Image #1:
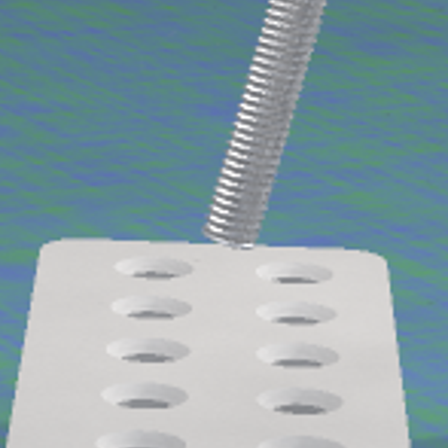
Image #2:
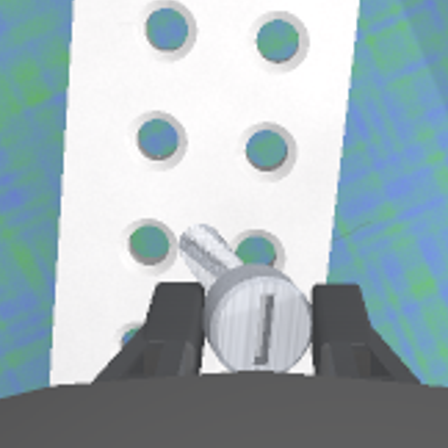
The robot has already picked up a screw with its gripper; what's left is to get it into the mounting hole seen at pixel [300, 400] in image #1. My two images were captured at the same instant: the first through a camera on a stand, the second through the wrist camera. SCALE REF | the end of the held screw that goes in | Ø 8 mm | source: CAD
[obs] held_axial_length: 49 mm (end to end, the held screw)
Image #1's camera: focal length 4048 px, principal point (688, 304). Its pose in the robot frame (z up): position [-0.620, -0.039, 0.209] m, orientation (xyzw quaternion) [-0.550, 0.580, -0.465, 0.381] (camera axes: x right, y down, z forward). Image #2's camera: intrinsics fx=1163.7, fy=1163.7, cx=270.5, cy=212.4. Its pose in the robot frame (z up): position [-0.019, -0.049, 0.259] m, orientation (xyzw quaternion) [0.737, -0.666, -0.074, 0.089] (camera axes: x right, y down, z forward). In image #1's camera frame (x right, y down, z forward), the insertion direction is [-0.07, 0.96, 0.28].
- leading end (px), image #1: (228, 240)
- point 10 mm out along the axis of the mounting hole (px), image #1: (303, 332)
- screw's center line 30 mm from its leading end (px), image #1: (287, 36)
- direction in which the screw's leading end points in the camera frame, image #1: [-0.30, 0.93, 0.22]
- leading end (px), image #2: (199, 244)
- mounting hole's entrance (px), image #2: (255, 258)
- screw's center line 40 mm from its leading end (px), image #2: (249, 311)
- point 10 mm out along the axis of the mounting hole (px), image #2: (255, 272)
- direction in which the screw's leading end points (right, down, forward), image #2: [-0.24, -0.22, 0.94]
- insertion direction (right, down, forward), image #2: [-0.01, -0.23, 0.97]
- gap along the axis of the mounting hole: 20.7 mm
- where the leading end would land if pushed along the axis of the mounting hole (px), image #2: (204, 217)
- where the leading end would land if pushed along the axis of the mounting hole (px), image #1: (222, 382)
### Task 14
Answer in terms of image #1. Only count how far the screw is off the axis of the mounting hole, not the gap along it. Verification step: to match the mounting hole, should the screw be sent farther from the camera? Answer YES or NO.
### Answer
NO
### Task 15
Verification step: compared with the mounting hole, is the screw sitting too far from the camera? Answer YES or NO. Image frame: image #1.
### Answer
YES
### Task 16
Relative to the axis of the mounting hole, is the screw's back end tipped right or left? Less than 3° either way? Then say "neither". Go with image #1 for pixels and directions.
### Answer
right
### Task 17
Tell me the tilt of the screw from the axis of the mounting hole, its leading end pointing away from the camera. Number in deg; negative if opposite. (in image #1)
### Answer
-2
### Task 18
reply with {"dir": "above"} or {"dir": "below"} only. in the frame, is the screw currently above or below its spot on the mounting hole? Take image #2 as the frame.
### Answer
{"dir": "above"}
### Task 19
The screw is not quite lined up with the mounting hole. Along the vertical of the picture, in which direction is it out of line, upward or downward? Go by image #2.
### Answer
Upward
